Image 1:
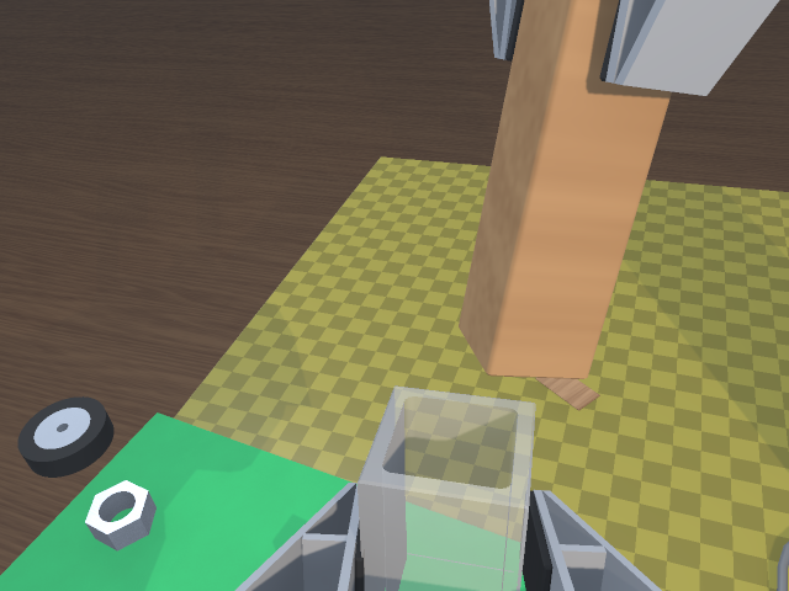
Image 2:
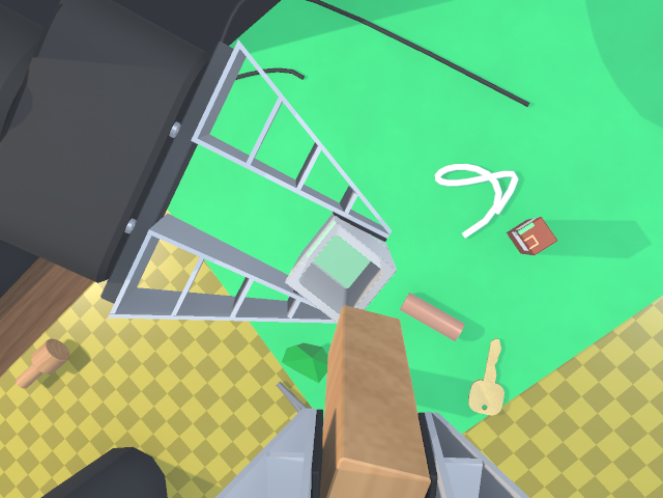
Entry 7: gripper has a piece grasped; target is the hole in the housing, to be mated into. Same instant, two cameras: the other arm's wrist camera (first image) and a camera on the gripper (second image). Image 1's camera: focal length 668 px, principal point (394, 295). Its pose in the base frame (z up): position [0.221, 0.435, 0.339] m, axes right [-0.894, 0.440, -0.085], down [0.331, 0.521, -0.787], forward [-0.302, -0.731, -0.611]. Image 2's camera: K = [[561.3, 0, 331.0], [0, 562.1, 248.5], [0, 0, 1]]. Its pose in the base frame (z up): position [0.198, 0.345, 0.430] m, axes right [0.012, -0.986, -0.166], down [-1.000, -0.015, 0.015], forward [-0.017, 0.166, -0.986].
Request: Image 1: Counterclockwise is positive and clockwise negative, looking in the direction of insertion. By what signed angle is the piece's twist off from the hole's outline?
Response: +22.9°
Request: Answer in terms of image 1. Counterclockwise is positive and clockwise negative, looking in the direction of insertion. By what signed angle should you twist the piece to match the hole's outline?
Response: -22.9°
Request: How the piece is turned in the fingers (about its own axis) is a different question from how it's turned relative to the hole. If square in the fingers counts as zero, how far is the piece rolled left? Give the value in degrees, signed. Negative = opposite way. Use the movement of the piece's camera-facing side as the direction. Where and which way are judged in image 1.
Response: +14.0
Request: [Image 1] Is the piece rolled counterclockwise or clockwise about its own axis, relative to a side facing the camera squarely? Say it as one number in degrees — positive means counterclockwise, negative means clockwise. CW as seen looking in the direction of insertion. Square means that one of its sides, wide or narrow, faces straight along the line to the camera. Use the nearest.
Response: +26.3
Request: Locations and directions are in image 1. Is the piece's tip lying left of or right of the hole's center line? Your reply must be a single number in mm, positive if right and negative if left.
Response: +10.2
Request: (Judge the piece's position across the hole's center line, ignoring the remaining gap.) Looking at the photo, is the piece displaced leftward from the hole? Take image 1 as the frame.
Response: No
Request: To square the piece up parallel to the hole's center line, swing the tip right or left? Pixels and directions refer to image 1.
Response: right
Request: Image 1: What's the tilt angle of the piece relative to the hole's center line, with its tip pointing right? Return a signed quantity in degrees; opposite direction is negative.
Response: -8.3
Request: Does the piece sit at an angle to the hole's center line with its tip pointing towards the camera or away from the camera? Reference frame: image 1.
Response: towards
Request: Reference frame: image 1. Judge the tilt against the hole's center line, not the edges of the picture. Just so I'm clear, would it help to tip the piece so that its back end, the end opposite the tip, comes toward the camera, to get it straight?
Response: Yes
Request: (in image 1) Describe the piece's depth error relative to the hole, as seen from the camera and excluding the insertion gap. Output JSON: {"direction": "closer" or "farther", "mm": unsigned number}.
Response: {"direction": "farther", "mm": 16.1}
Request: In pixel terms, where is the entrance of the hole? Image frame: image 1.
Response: (453, 438)
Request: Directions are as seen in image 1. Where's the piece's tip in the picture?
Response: (519, 352)
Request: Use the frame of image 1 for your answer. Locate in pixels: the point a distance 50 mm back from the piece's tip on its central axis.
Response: (592, 57)
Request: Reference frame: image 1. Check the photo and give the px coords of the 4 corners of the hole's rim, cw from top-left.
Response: (406, 395), (518, 409), (510, 490), (379, 471)
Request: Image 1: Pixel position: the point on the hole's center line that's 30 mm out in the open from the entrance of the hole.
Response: (459, 273)
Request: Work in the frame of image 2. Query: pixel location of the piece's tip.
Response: (363, 337)
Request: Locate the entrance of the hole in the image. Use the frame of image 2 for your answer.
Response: (340, 276)
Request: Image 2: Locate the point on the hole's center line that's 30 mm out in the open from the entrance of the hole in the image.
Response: (337, 299)
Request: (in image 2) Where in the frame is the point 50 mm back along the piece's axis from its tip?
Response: (369, 443)
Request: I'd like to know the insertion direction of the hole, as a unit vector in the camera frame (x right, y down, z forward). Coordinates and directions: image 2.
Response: [0.04, -0.16, 0.99]
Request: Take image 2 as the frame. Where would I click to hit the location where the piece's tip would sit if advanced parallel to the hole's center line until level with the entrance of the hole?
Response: (363, 330)
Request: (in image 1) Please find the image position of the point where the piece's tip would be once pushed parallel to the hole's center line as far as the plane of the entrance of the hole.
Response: (516, 386)
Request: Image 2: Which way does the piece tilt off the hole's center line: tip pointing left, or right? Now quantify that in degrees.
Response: left, 0.6°
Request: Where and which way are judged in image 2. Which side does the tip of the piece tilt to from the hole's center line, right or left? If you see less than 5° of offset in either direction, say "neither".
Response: neither
